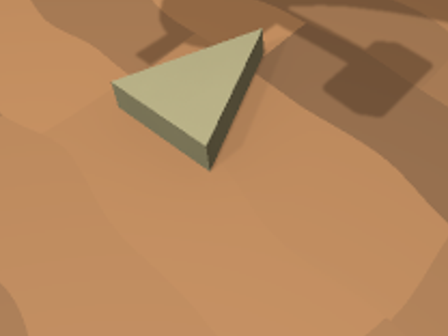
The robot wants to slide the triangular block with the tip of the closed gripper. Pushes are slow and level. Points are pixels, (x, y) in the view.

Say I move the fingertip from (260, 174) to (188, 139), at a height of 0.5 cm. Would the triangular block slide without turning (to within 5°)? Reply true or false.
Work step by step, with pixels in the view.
In the view, it goes mostly left.
The center of mass is at (197, 94). Projected to the push's height, it's at (198, 100).
The push's line passes below the center of mass.
Pushing left, below the center of mass, turns it clockwise.
Answer: false
